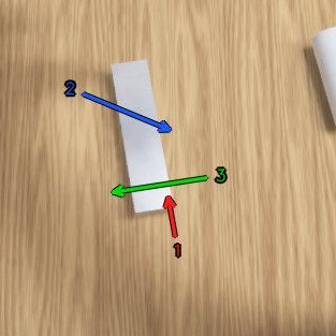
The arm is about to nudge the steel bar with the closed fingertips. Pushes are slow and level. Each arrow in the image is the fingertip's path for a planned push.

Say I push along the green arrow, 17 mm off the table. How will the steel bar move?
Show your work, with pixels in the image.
The push goes from (206, 177) to (113, 192).
In the image, it goes mostly left.
The center of mass is at (140, 136).
The push's line passes below the center of mass.
Pushing left, below the center of mass, turns it clockwise.
Answer: It slides, and turns clockwise by about 35° (seen from above).
